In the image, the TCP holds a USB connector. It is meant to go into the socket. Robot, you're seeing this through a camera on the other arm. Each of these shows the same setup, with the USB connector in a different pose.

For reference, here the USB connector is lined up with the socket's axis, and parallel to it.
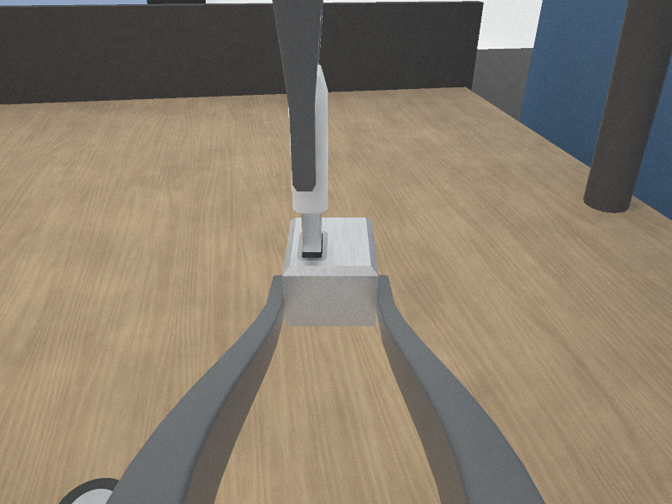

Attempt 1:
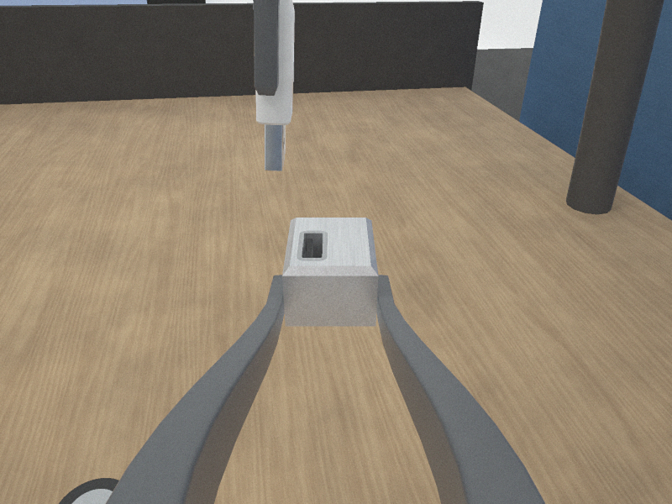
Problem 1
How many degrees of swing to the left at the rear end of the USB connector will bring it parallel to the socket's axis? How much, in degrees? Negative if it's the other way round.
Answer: 3.7

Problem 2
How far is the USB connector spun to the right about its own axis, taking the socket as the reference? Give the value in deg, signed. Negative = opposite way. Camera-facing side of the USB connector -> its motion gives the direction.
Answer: 1.8

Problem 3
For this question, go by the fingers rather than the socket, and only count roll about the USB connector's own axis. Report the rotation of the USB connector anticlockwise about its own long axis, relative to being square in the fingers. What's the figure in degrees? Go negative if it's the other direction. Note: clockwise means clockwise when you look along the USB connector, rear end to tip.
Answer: 1.8
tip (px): (274, 164)
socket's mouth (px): (312, 245)
